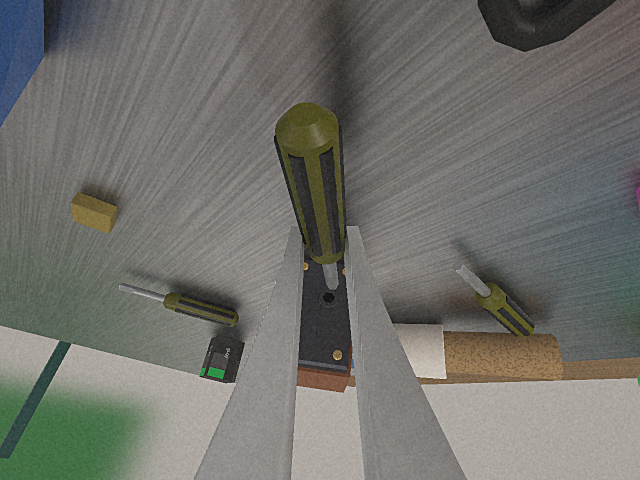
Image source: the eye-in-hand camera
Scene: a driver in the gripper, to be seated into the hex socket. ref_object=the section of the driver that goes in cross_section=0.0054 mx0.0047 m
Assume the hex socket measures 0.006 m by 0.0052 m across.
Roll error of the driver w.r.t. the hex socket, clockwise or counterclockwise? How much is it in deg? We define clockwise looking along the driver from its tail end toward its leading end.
8° counterclockwise

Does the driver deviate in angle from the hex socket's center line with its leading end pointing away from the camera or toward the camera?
away

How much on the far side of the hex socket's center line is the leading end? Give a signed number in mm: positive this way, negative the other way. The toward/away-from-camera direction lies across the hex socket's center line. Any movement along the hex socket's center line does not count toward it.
-3

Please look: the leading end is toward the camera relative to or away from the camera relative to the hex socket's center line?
toward

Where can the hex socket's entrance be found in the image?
x=328, y=297

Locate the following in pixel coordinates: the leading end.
x=332, y=284

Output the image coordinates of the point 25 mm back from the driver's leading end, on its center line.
x=328, y=259

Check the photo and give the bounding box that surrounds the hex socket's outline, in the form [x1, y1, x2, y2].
[322, 292, 334, 302]

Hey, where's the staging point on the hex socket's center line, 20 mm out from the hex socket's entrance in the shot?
x=329, y=279

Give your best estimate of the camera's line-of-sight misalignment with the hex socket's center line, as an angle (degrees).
23

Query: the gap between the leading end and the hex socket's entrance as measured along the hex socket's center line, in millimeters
21

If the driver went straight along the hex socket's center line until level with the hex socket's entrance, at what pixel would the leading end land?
x=331, y=302

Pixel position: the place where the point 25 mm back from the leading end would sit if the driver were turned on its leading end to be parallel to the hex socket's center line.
x=334, y=255
